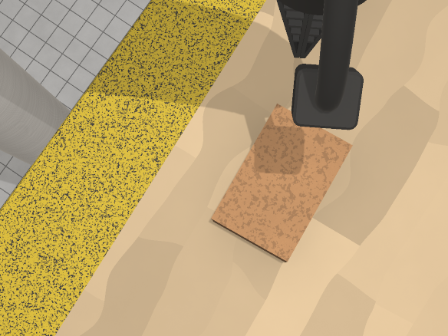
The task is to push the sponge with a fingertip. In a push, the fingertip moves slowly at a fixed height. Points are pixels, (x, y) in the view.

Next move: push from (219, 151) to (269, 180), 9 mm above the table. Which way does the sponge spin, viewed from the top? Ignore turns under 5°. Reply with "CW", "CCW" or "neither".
neither
